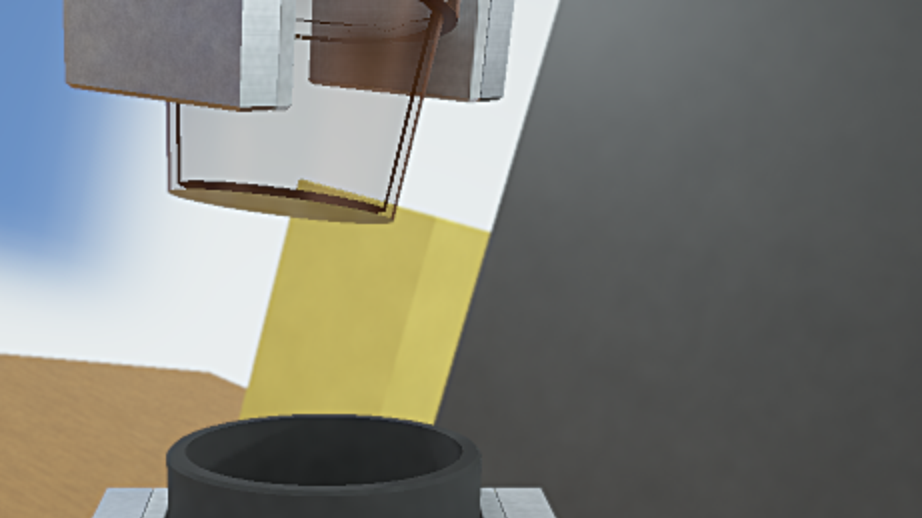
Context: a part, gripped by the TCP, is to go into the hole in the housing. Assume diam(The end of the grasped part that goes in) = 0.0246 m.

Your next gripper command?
Tilt the part's rear end 7.2° to the left and 7.9° nearer to the camera, pivoting on its leading end. Move the part 4 mm to the right and 15 mm nearer to the camera. Then push it straight in.
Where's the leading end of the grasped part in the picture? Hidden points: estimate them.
(281, 207)
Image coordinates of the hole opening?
(323, 447)
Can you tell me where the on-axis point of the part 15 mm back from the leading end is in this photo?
(297, 61)
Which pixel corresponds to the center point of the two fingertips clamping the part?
(301, 95)
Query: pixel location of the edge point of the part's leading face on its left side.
(167, 192)
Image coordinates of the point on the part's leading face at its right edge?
(393, 221)
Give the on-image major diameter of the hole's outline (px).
277 px
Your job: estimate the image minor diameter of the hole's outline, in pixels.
69 px
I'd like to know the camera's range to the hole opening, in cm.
12.1 cm
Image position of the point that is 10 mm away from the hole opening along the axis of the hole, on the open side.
(323, 350)
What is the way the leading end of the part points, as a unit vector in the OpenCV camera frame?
[-0.12, 0.97, 0.19]
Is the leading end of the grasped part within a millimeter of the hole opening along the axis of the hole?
no
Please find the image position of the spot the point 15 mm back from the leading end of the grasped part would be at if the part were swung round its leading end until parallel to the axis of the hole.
(279, 57)
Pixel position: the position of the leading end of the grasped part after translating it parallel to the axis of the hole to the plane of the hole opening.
(283, 415)
